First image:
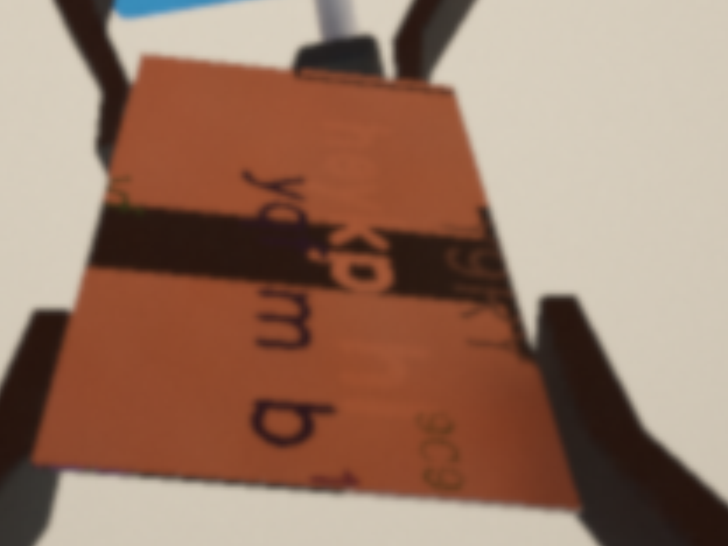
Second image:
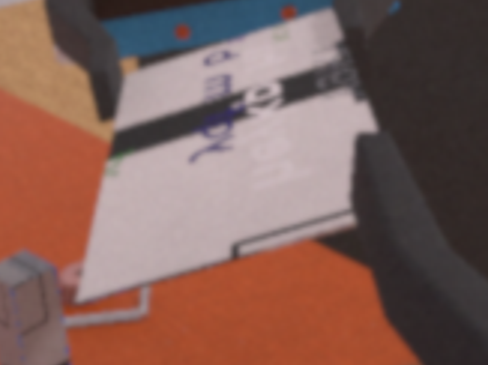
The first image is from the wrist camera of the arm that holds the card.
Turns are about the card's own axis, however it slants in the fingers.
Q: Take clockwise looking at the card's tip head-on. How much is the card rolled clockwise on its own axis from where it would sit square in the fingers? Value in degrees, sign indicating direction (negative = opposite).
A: -9
